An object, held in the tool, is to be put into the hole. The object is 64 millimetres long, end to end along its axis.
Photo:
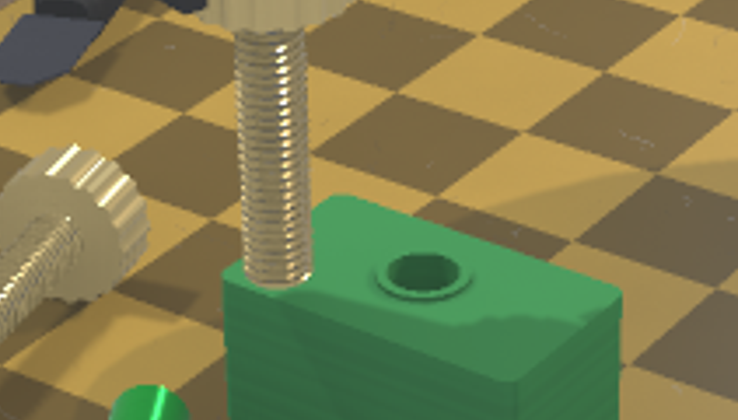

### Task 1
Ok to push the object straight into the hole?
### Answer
Not yet. Shift the object 24.5 mm right and 6.9 mm away from the camera. Then push it straight in.
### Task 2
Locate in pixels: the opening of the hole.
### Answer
(423, 272)
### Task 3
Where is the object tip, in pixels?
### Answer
(278, 272)
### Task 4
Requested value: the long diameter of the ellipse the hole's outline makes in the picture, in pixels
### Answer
75 px
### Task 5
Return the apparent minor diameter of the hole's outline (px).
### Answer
38 px
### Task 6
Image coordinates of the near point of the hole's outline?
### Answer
(424, 291)
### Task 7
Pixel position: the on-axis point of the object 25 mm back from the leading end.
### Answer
(273, 141)
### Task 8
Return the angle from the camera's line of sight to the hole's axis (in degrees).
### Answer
59°
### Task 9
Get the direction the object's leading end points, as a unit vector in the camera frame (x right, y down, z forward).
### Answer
[0.02, 0.84, 0.54]
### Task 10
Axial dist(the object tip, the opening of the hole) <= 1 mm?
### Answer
no
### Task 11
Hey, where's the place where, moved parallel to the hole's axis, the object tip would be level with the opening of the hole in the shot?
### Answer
(279, 296)
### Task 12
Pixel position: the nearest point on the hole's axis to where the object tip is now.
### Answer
(423, 247)
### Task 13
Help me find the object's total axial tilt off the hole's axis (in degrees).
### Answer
0°
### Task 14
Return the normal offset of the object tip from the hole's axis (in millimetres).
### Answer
25.5 mm
